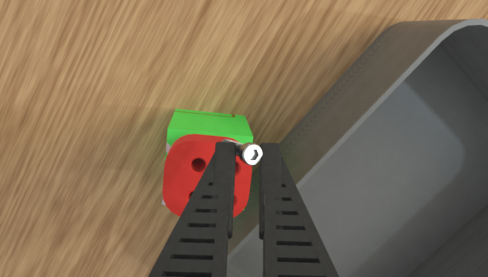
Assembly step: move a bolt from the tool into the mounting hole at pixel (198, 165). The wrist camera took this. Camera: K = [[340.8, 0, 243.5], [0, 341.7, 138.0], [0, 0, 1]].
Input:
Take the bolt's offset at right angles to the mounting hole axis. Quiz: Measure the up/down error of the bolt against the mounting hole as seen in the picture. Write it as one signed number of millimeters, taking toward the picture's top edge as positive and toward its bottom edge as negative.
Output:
+11.2 mm
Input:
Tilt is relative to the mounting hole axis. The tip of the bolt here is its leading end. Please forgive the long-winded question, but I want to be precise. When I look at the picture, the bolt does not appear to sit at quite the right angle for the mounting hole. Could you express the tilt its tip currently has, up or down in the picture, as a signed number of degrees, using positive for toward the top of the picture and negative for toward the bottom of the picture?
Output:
-4°
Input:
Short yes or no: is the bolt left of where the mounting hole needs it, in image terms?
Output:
No
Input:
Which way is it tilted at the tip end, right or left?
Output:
left
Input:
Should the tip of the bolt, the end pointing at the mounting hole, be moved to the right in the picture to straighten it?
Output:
Yes
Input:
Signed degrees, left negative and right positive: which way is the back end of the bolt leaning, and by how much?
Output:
+18°
